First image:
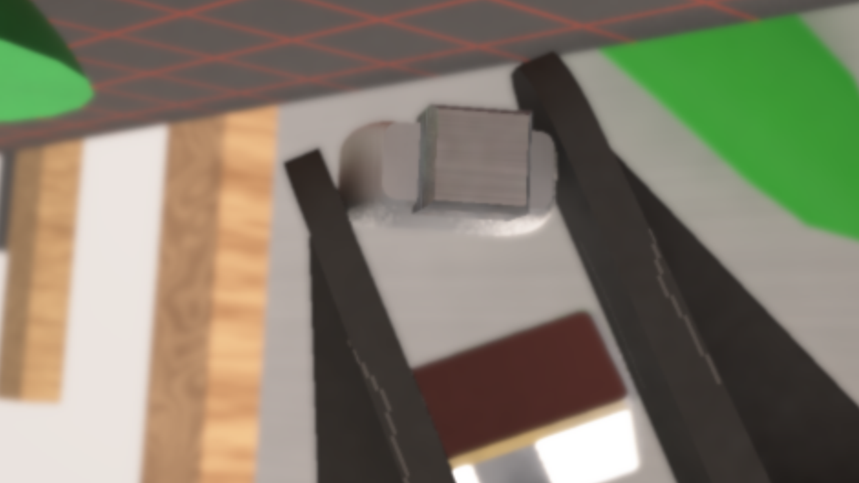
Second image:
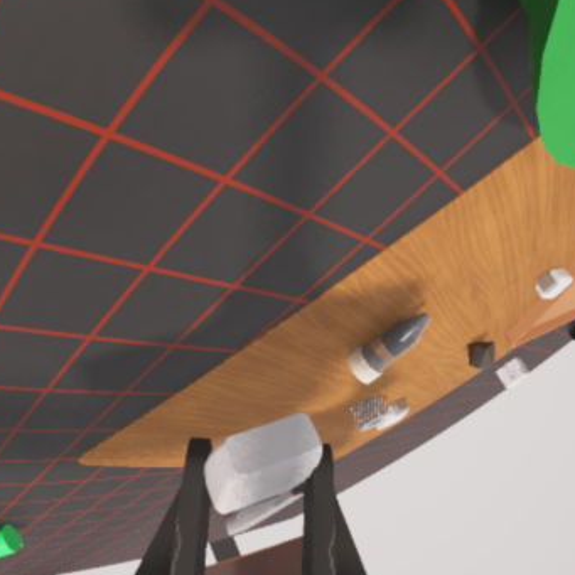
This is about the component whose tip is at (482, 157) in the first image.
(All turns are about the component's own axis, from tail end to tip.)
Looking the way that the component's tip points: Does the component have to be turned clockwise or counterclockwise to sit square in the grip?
Clockwise
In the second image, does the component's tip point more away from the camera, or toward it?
Away
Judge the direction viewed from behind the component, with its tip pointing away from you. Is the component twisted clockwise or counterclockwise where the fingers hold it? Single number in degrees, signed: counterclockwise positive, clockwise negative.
25.8
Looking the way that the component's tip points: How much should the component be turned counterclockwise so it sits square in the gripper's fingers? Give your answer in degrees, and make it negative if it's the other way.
-25.8
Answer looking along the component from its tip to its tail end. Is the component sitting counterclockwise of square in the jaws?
No
